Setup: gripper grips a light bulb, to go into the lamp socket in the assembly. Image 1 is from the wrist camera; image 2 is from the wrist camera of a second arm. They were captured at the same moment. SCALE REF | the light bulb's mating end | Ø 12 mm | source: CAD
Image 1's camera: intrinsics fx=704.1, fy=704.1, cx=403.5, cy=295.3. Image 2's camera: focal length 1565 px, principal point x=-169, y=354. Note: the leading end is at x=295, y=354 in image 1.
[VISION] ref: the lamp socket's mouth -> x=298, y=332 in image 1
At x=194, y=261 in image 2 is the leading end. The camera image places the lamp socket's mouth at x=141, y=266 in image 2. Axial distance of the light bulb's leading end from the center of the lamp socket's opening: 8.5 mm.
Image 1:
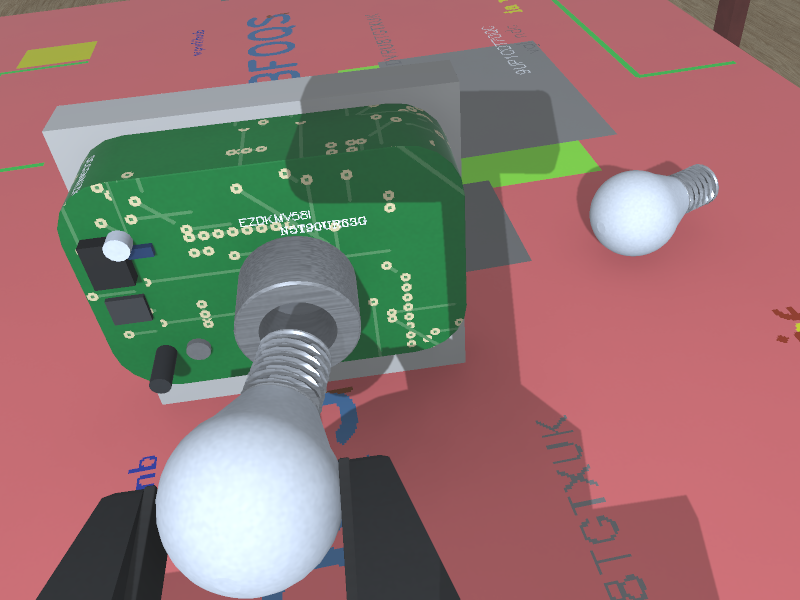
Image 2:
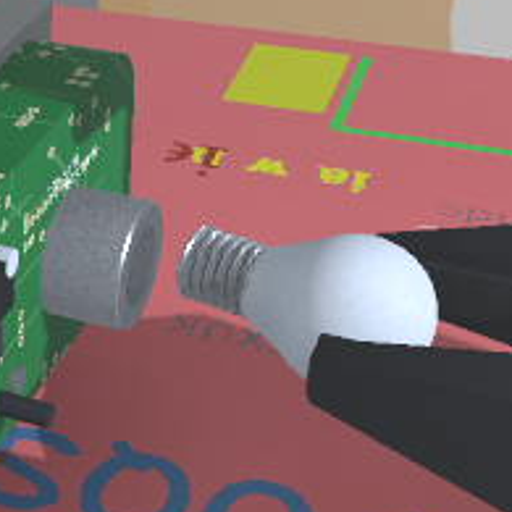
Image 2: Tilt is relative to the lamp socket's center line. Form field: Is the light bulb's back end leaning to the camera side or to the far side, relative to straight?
The back end leans 11° to the camera side.
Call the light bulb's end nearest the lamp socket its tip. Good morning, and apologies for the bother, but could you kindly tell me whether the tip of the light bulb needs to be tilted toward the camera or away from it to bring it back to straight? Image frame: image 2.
Toward
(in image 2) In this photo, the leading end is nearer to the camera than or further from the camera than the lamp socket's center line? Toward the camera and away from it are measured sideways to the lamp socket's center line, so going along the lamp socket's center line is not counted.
Nearer
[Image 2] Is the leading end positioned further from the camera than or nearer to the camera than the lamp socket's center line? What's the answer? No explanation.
Nearer
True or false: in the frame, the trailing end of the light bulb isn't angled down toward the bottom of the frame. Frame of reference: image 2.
False
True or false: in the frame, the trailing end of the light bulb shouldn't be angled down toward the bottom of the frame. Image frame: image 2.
True
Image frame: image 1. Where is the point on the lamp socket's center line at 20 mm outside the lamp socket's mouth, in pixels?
x=299, y=424
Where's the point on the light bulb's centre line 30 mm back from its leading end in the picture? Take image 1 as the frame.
x=244, y=525
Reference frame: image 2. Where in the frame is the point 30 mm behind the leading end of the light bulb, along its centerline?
x=376, y=321
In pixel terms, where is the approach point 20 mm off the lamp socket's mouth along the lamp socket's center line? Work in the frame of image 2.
x=265, y=293
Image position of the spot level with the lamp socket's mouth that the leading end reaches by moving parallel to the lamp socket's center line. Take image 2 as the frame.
x=142, y=250
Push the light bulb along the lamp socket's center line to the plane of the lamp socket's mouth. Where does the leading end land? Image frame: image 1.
x=295, y=318
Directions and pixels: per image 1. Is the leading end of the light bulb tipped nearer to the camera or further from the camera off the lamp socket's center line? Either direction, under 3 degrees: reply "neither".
neither
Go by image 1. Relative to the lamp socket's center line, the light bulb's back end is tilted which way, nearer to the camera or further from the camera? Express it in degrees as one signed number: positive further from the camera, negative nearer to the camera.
1
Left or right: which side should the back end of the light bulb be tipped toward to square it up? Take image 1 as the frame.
Right
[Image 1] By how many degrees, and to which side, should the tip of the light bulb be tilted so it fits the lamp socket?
12° to the left
